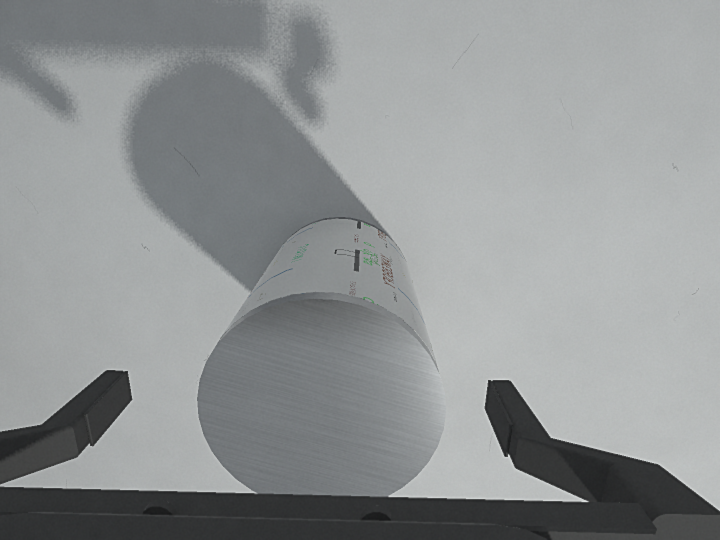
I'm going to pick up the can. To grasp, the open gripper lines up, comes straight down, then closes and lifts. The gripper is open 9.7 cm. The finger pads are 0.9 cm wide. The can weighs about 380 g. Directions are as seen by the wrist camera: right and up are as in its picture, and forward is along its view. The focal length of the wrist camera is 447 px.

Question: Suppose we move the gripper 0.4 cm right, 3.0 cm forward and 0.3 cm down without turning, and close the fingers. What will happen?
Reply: It's held firmly, and lifts cleanly.

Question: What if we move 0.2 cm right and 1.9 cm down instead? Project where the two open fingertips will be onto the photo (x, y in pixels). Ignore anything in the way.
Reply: (138, 454) and (494, 463)

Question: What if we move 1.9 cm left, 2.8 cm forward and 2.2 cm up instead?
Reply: (116, 298) and (405, 305)

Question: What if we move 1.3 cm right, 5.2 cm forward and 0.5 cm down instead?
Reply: (232, 362) and (481, 369)

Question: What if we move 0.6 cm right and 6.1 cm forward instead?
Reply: (221, 346) and (457, 352)

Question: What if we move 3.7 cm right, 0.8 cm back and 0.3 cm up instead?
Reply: (258, 381) and (640, 391)
